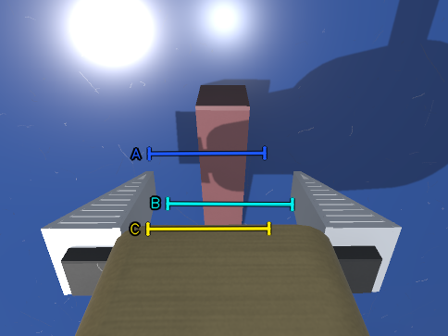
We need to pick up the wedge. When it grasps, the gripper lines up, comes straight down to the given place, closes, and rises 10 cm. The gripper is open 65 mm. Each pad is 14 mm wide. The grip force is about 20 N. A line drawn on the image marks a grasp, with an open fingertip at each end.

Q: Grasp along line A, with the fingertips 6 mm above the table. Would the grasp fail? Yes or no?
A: No
